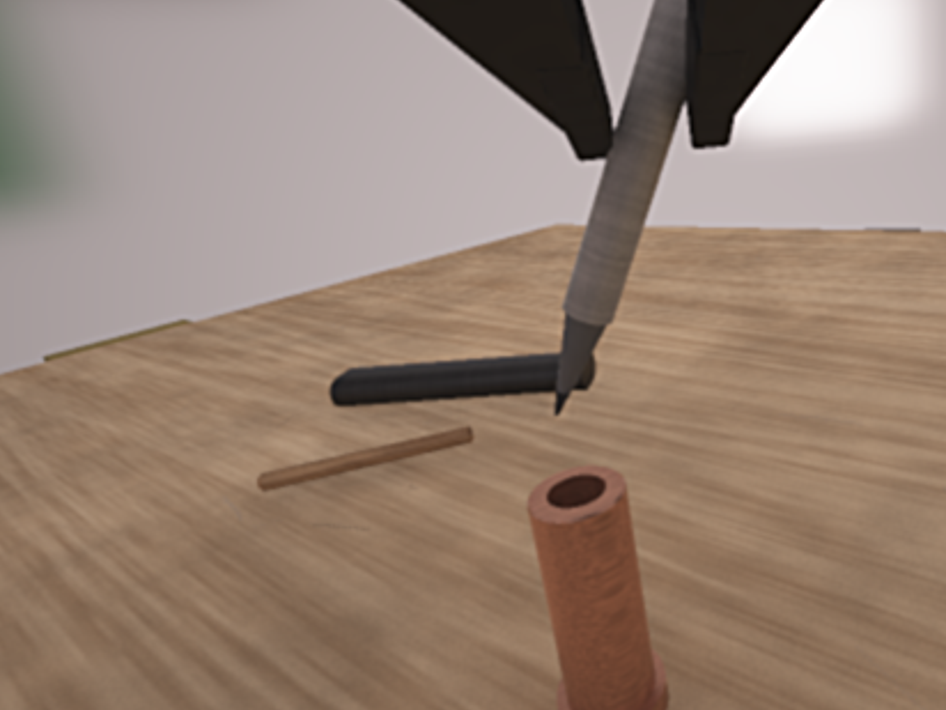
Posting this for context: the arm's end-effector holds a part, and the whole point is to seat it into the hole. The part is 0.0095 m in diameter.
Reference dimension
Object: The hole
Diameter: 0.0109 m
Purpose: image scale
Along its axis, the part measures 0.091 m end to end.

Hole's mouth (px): (576, 490)
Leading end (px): (556, 414)
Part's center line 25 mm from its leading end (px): (593, 294)
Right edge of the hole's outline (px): (606, 483)
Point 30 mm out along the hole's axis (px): (548, 336)
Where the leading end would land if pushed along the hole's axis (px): (566, 469)
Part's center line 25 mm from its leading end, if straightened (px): (533, 287)
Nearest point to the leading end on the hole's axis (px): (566, 433)
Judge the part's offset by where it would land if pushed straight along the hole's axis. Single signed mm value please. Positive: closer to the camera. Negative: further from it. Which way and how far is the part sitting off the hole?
-9
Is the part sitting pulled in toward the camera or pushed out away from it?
Pushed out away from the camera, 9 mm.
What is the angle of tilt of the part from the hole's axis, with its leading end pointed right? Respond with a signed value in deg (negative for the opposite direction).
-24
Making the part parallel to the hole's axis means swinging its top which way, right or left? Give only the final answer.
Left
